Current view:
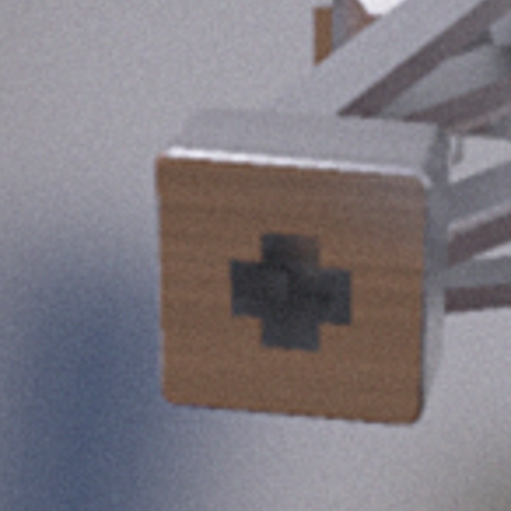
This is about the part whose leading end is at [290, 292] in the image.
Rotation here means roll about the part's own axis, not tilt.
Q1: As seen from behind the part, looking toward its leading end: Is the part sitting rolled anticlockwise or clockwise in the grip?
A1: Anticlockwise

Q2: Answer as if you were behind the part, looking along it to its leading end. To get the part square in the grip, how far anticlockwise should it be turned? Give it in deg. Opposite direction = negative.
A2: -15

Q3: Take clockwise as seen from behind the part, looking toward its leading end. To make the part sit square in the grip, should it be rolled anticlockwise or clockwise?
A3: Clockwise

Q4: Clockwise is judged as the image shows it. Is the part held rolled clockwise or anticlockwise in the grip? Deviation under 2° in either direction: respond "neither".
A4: Clockwise
